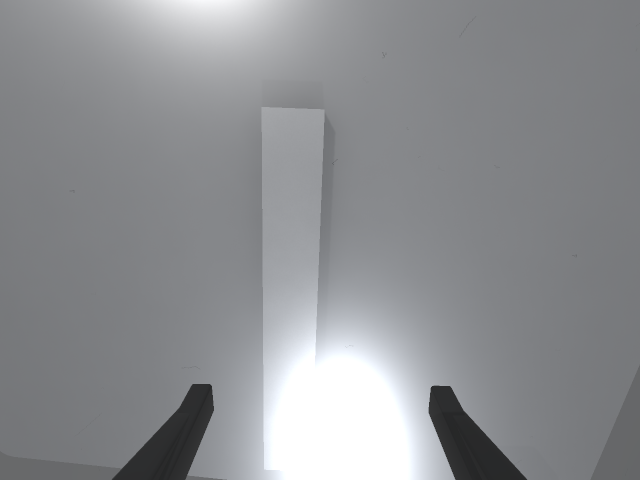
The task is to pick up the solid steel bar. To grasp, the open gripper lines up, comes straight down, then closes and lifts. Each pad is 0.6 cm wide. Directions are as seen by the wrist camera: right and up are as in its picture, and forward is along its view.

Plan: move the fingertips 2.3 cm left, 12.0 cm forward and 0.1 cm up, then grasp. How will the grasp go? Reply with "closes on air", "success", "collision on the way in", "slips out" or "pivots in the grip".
success

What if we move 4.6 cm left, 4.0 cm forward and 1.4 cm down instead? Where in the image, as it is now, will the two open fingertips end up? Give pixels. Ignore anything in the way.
[129, 386] and [281, 387]

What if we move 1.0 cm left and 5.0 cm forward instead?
[225, 343] and [367, 344]

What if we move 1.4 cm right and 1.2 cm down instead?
[264, 440] and [480, 442]

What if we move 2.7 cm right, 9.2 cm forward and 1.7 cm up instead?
[313, 289] and [424, 290]

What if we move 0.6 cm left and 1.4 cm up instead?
[193, 349] and [408, 350]

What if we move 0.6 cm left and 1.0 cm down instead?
[192, 432] and [408, 434]
